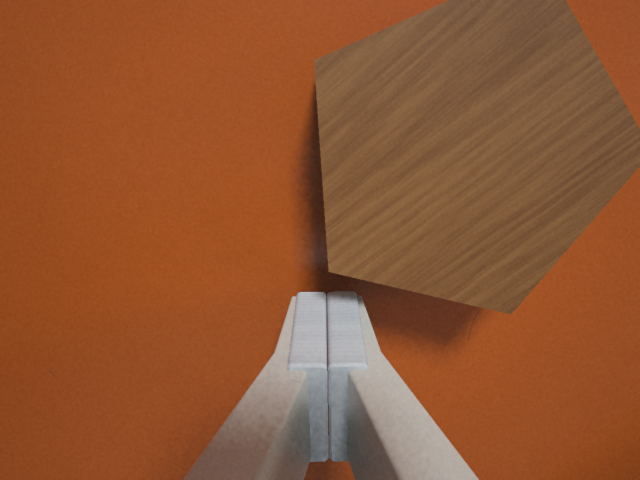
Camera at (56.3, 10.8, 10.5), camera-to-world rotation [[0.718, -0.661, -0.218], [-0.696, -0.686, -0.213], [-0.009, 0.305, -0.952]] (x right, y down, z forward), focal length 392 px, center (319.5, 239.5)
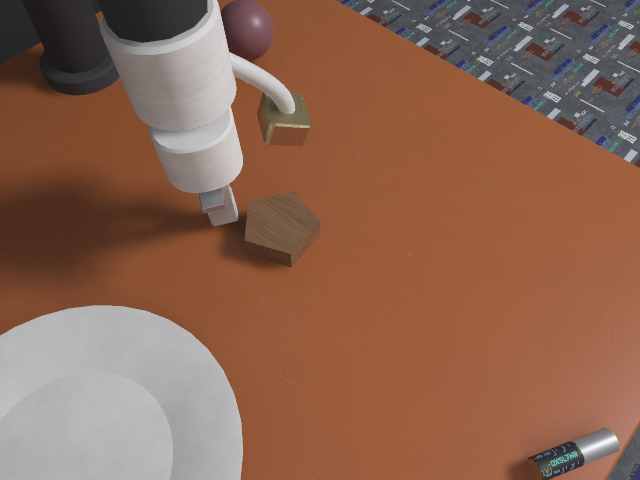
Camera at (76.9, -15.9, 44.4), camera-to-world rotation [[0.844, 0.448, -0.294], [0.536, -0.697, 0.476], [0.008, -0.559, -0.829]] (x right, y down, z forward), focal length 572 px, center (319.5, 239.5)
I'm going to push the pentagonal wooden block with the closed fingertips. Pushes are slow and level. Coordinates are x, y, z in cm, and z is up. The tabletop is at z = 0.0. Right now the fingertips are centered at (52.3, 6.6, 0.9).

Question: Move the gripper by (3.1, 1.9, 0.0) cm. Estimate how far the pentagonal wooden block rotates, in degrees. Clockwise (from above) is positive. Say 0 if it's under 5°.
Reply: 19

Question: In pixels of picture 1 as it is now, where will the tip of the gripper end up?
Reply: (364, 208)

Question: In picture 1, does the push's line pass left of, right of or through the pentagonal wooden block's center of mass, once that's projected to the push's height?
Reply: Left of it
